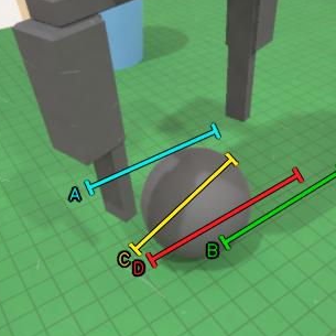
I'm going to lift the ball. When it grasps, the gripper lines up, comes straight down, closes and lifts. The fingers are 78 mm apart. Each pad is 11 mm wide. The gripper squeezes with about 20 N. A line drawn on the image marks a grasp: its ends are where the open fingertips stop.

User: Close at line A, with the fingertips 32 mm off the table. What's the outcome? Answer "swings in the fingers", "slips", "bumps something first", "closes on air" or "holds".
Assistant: closes on air
